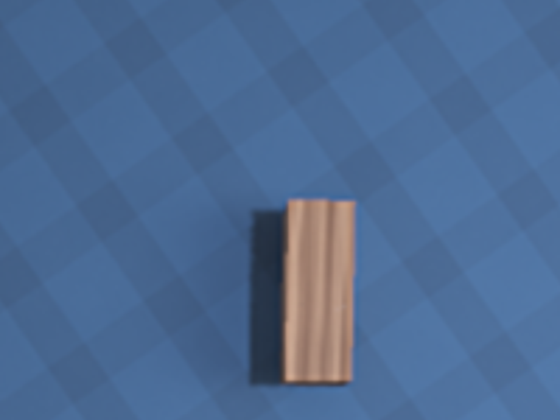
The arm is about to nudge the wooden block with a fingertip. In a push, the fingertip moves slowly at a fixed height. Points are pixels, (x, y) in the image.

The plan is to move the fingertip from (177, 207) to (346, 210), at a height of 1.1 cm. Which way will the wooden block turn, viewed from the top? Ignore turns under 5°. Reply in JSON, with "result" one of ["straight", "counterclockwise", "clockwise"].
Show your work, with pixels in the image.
In the image, it goes mostly right.
The center of mass is at (316, 295).
The push's line passes above the center of mass.
Pushing right, above the center of mass, turns it clockwise.
Answer: {"result": "clockwise"}
